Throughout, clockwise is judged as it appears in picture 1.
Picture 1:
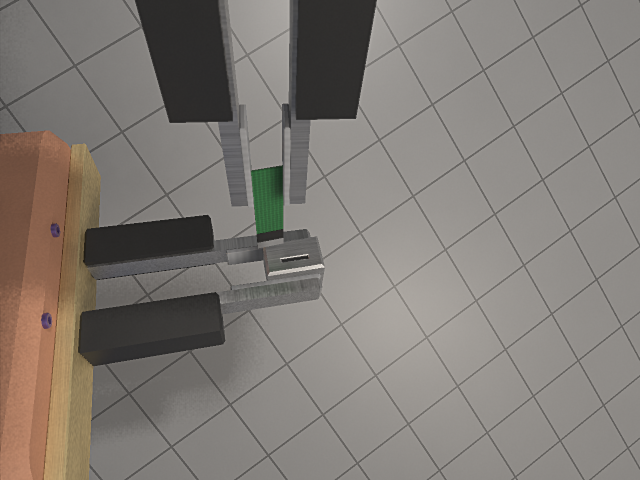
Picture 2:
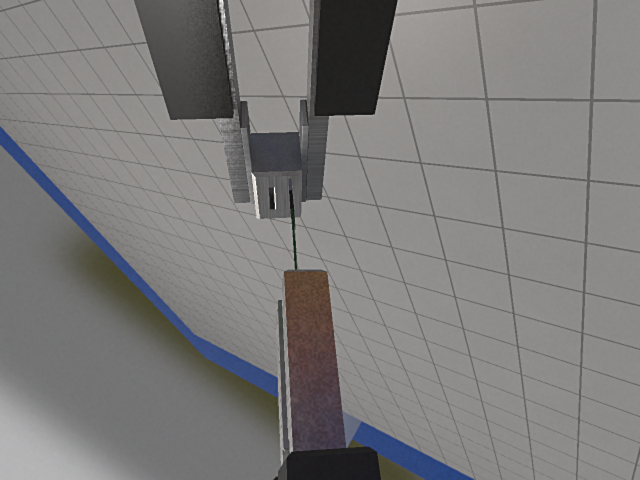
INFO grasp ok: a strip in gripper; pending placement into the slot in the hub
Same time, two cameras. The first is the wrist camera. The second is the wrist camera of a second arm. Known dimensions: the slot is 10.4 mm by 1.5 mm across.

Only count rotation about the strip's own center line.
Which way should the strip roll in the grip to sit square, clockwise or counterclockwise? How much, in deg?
10 degrees clockwise
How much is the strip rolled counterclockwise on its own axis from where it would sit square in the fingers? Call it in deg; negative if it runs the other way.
+10
